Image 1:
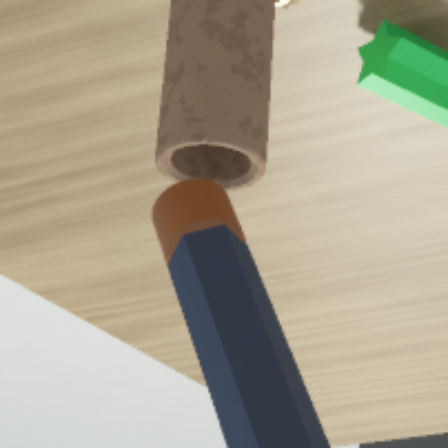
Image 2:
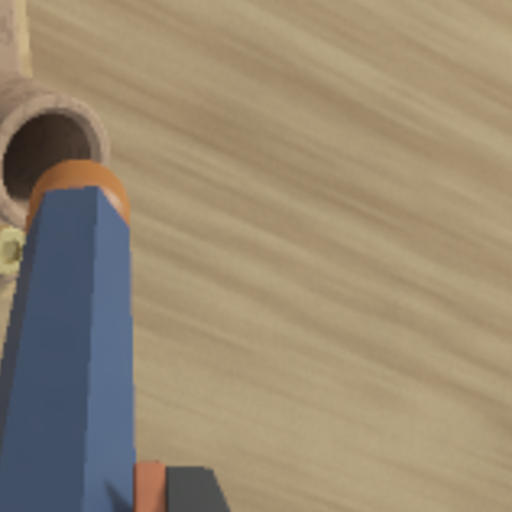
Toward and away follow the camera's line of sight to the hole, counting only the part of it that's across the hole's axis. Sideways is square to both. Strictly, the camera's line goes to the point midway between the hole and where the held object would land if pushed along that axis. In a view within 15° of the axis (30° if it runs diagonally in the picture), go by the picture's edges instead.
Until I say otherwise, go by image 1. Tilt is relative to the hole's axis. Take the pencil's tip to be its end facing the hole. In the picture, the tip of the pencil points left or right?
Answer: left
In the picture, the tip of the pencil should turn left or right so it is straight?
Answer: right
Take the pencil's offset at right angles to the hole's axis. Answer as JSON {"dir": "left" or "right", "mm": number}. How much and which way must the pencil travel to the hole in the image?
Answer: {"dir": "right", "mm": 2}
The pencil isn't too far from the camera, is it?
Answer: No, it isn't.
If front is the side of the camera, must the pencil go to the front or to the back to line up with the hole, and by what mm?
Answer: To the back, 1 mm.
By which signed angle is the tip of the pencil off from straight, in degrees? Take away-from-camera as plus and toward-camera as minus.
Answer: +25°
